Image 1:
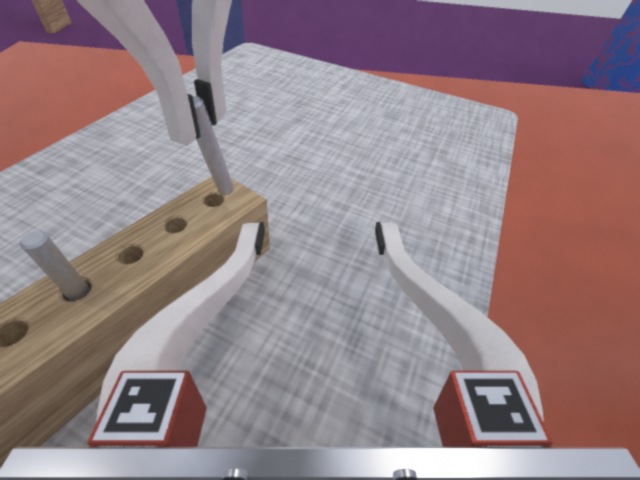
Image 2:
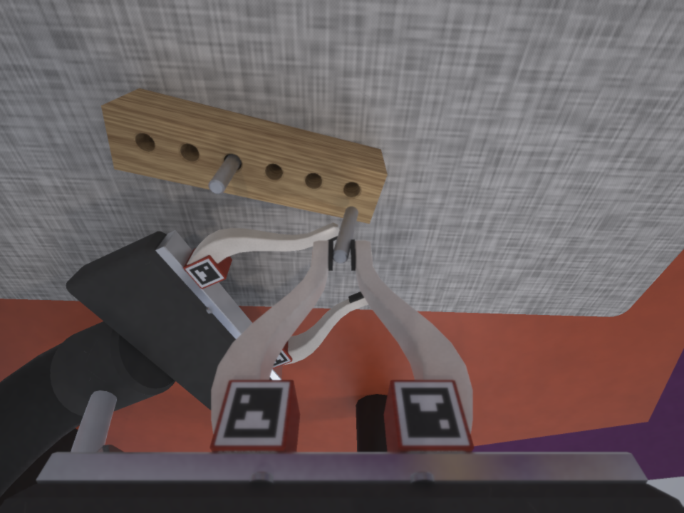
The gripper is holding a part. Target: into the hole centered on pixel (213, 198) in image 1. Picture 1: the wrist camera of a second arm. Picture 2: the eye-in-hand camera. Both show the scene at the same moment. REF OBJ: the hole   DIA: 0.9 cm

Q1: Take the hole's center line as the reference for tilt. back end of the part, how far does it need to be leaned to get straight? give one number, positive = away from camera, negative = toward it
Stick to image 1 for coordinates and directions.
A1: +4°
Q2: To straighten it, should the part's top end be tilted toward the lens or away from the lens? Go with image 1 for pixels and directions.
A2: Away from the lens, 4 degrees.
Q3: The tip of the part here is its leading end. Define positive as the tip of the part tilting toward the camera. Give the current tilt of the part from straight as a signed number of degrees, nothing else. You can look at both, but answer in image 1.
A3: -4
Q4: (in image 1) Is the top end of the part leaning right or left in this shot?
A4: Left.
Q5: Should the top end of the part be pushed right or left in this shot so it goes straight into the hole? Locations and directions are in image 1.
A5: Right.
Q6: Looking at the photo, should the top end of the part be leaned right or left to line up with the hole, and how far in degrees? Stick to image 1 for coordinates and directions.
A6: Right, 8°
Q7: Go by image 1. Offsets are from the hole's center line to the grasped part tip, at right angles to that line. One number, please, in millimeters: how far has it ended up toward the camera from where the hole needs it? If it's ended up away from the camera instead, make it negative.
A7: +5 mm
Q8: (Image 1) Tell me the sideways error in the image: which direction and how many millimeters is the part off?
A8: Right, 6 mm
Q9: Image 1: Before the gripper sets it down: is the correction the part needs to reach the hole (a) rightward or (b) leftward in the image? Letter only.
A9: b
